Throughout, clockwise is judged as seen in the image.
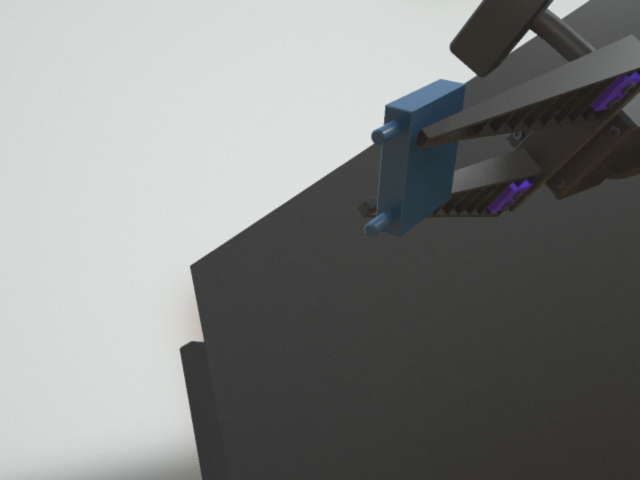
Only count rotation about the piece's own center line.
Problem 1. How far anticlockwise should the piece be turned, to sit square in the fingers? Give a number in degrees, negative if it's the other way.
-32

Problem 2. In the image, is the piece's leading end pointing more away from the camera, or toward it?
toward
